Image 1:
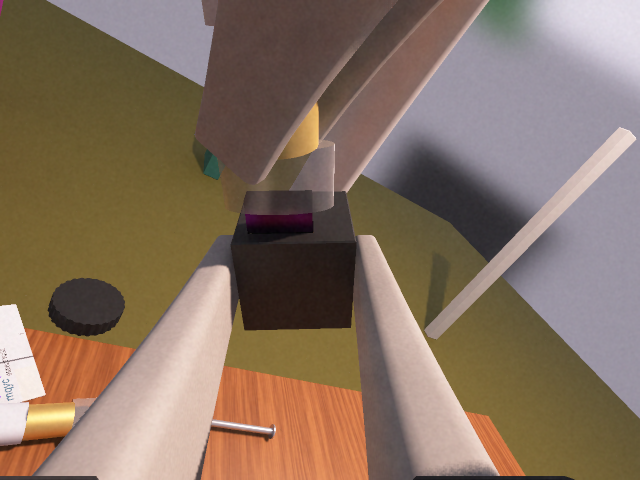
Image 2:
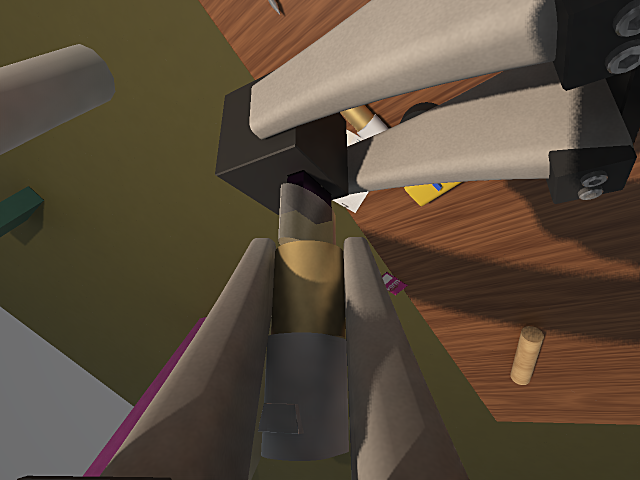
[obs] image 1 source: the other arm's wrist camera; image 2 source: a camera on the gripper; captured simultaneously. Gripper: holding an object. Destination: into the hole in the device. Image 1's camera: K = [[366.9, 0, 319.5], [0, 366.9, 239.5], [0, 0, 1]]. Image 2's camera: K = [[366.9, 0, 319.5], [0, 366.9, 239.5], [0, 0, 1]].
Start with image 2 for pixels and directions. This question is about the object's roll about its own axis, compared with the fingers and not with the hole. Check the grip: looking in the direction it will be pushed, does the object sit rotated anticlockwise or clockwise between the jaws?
It sits rotated anticlockwise between the jaws.
